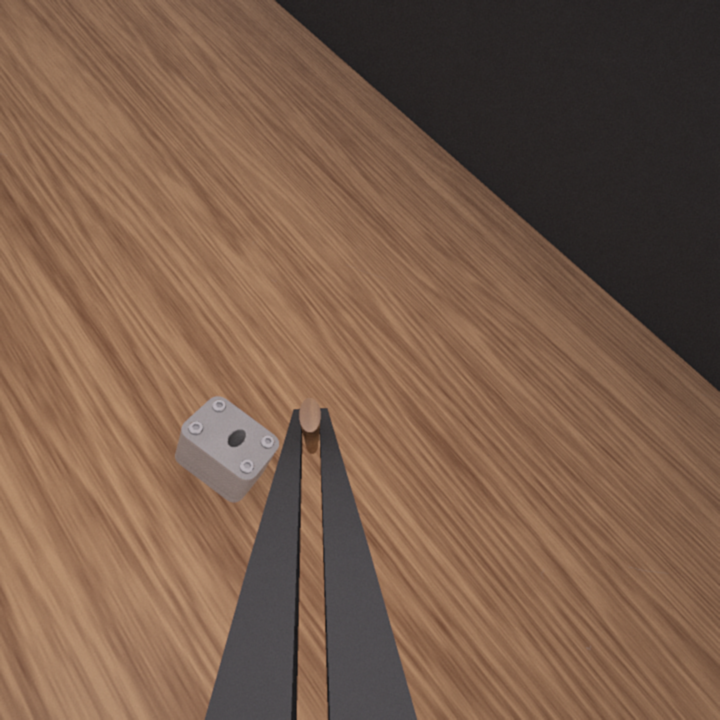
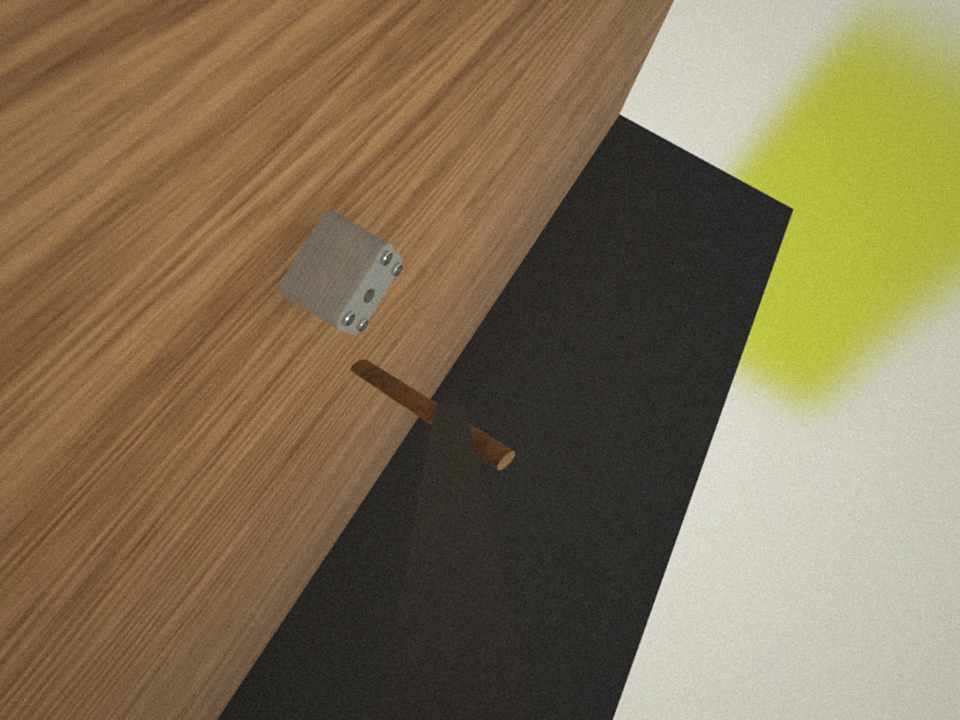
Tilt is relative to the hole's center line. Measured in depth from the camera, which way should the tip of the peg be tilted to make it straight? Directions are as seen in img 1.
Toward the camera

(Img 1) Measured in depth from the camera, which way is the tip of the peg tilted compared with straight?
Away from the camera

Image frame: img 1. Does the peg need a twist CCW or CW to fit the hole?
It needs a 37° twist CW.

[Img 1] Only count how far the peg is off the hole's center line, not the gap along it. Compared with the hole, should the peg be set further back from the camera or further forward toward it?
Further forward

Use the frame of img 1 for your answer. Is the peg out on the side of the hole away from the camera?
Yes

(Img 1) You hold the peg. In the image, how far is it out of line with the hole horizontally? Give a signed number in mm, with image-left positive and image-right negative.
-30.5 mm

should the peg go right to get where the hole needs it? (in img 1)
no

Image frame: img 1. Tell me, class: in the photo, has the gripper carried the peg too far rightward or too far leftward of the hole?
It has carried it too far rightward.

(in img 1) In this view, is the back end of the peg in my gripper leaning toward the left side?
Yes

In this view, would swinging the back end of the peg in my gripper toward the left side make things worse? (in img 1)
Yes

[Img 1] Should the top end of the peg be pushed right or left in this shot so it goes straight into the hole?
Right.
